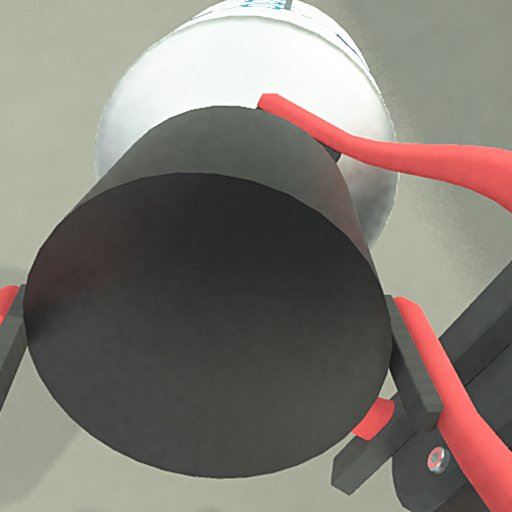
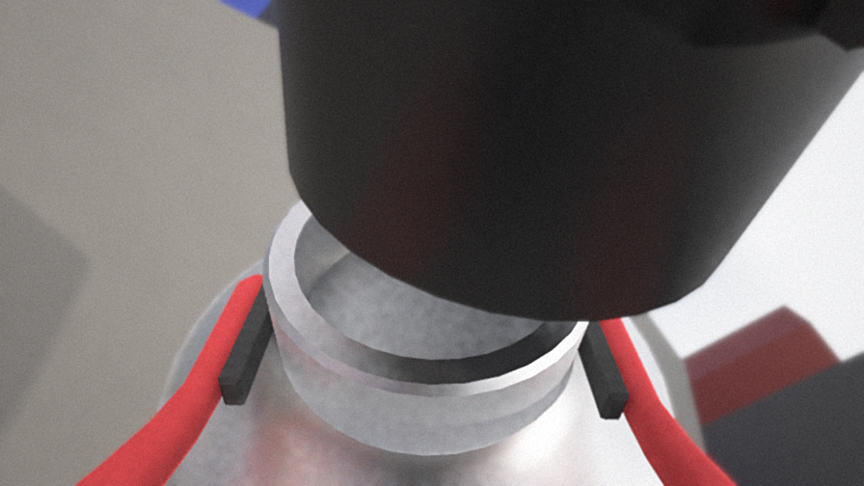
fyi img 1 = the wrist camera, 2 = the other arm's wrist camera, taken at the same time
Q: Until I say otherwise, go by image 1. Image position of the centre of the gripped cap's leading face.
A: (227, 231)

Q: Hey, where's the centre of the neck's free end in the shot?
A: (226, 234)

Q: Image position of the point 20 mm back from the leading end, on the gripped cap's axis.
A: (213, 295)

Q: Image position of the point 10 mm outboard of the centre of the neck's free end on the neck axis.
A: (218, 261)

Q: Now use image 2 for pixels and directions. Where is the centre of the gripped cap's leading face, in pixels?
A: (507, 155)

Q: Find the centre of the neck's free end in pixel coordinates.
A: (432, 246)

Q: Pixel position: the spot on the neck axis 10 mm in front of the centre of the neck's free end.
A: (438, 167)

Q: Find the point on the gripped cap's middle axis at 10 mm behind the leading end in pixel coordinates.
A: (536, 51)

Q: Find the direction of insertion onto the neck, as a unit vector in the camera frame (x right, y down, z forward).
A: [-0.06, 0.74, 0.67]

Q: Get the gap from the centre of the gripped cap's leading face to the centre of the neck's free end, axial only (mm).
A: 10.9

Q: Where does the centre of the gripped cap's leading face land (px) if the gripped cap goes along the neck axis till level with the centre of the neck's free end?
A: (491, 241)

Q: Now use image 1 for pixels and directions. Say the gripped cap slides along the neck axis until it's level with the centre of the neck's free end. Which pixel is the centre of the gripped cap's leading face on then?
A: (234, 202)

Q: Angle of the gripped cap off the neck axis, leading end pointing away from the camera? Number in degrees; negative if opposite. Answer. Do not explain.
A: 4

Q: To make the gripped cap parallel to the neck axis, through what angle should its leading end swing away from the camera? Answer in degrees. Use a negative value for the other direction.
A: -4

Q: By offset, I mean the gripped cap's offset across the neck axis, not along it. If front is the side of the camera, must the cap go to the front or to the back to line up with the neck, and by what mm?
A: To the back, 6.7 mm.

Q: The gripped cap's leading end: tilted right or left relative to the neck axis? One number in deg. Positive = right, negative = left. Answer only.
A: -1
